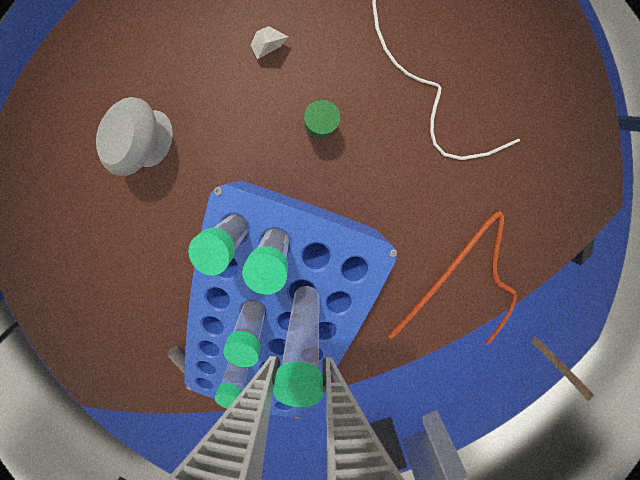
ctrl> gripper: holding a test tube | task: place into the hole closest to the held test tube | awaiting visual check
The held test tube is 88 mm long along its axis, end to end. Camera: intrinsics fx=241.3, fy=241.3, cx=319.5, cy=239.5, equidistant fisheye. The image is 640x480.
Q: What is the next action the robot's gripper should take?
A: Swing the test tube's tail end 4° right, pivoting on its tip. Shift the test tube 3.5 mm left and 2.7 mm toward the camera. Then slide it straight in.
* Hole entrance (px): (302, 292)
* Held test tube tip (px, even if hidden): (306, 296)
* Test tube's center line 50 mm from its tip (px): (302, 341)
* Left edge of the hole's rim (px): (288, 292)
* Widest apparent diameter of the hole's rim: 27 px
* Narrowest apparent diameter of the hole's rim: 23 px
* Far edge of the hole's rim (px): (302, 303)
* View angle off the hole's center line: 30°
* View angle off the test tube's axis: 31°
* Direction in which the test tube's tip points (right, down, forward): [0.00, -0.31, 0.95]
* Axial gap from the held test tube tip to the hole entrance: 0.7 mm
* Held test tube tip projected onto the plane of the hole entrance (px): (306, 295)
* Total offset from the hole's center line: 4.4 mm
